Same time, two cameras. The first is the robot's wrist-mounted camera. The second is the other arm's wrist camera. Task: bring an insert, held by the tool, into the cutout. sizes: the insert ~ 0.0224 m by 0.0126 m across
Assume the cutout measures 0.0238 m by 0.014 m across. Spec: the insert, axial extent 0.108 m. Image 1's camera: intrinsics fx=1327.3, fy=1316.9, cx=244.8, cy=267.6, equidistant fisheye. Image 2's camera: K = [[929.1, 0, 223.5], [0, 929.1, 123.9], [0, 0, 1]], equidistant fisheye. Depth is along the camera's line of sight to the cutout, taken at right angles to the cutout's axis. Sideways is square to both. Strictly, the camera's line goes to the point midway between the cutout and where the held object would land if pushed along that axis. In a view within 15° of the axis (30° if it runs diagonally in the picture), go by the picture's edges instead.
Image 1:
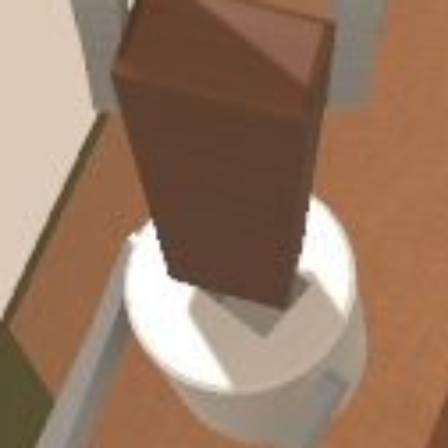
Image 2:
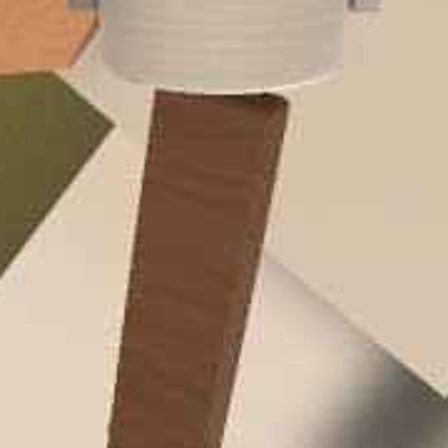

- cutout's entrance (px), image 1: [240, 275]
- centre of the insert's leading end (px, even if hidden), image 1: [236, 265]
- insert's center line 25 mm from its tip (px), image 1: [234, 231]
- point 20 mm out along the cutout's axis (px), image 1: [225, 239]
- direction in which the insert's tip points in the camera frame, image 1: [0.01, 0.22, 0.97]
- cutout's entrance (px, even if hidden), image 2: [224, 57]
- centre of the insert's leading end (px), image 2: [224, 88]
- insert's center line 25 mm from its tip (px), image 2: [204, 208]
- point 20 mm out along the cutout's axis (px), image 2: [224, 157]
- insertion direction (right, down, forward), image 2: [0.00, -0.94, -0.34]
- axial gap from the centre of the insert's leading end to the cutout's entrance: 0.006 m
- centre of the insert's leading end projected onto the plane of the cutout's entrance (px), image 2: [224, 57]
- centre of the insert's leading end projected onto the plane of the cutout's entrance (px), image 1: [240, 275]

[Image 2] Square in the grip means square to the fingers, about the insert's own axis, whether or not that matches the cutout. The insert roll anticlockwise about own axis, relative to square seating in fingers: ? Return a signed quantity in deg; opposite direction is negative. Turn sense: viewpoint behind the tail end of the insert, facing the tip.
-16

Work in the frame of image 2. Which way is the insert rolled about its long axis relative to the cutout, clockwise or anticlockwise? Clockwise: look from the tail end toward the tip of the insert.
anticlockwise

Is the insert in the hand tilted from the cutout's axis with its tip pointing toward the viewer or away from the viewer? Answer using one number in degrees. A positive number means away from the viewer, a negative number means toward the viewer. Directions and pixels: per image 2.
0

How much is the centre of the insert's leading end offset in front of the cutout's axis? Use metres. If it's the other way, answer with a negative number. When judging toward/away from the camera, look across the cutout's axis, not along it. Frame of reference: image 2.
0.000

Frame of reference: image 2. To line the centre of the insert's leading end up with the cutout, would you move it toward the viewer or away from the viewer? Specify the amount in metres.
0.000 m

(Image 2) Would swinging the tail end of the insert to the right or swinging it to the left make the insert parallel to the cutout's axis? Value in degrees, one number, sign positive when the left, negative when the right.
-9

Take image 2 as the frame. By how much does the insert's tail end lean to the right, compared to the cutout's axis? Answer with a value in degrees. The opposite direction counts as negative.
-9
